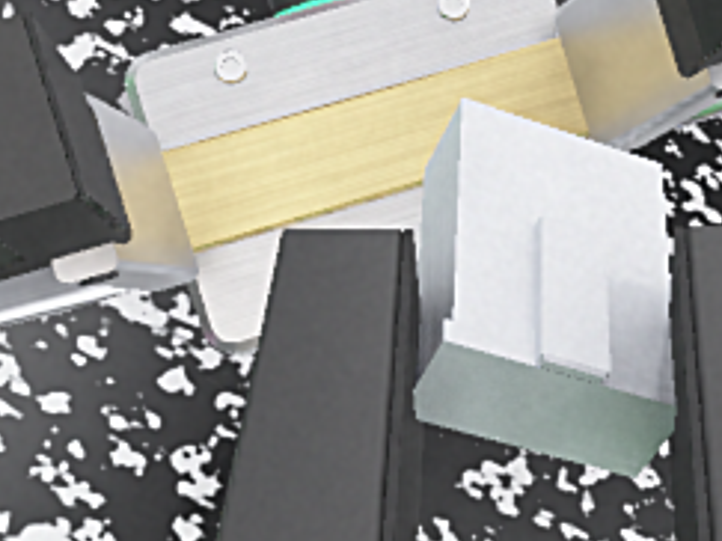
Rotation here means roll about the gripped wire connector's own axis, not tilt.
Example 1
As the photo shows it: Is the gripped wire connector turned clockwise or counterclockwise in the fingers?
Clockwise

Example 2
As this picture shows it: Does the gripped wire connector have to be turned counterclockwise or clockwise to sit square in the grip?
Counterclockwise

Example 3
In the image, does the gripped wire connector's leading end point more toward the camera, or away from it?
Away
